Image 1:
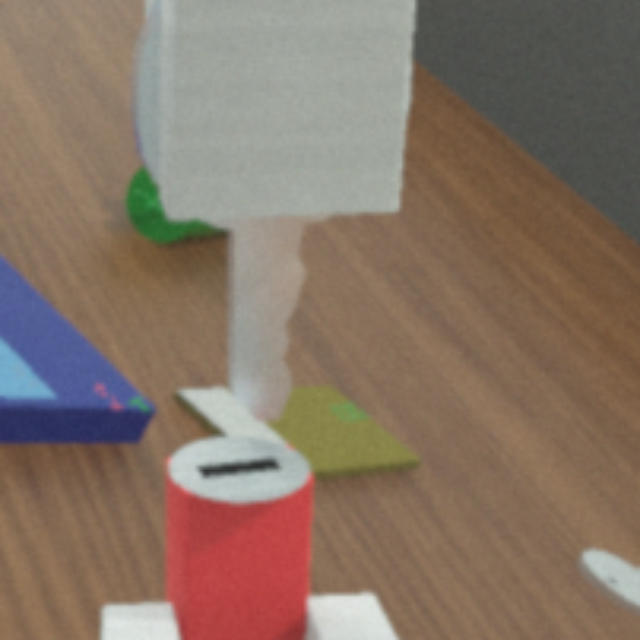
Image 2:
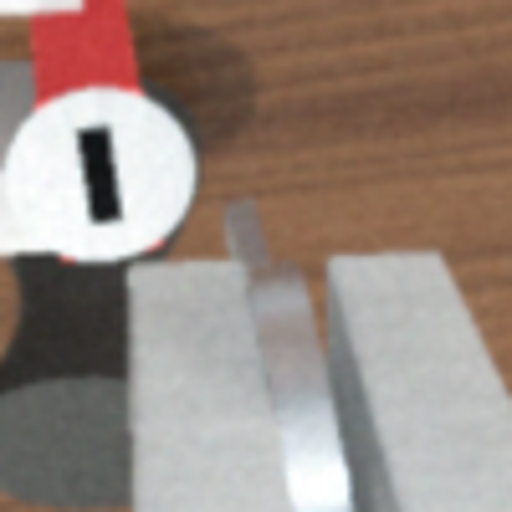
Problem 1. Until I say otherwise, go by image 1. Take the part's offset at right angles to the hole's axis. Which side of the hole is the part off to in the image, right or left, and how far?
Right, 2 mm
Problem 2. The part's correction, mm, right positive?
-2 mm
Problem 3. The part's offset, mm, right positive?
2 mm
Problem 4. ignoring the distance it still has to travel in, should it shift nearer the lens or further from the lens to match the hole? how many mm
nearer the lens, 11 mm
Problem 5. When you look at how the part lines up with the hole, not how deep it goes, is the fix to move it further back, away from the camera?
No
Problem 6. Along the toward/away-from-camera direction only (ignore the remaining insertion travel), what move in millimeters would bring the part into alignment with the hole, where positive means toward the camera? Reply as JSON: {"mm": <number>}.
{"mm": 11}
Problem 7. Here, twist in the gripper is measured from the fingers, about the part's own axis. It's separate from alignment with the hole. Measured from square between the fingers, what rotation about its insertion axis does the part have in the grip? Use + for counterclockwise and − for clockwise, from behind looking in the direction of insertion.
6°
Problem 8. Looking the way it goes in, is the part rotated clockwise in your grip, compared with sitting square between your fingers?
No
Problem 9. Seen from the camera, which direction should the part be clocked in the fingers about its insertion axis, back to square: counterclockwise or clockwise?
clockwise
